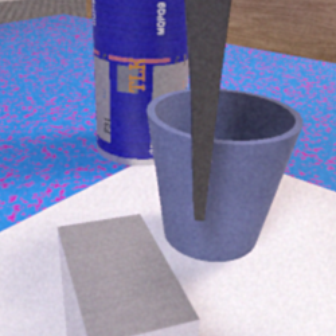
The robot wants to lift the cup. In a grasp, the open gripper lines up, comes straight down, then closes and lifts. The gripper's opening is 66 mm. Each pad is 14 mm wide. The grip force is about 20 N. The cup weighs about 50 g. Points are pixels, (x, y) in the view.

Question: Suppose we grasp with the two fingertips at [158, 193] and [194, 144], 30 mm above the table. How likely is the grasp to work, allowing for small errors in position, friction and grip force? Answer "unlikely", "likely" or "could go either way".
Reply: unlikely
